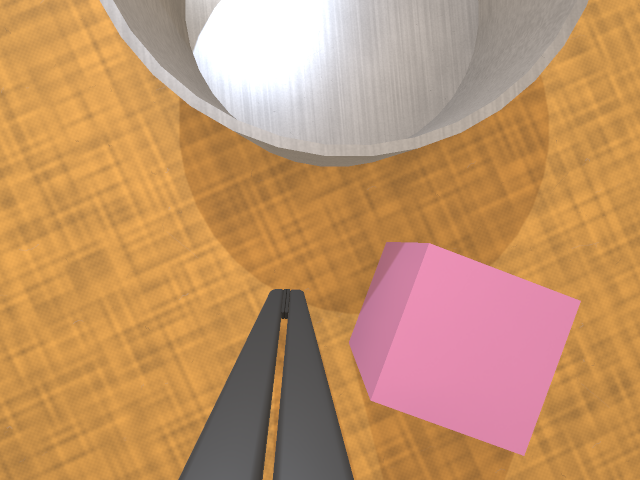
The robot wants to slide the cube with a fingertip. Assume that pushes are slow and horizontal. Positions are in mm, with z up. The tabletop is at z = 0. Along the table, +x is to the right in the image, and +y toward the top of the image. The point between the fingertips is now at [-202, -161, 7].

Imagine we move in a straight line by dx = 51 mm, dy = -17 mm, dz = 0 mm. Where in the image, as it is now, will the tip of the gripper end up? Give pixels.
[397, 326]

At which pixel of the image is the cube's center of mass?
[440, 326]

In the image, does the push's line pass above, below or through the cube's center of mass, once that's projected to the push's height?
Below it

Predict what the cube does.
It slides, and turns counterclockwise by about 40° (seen from above).
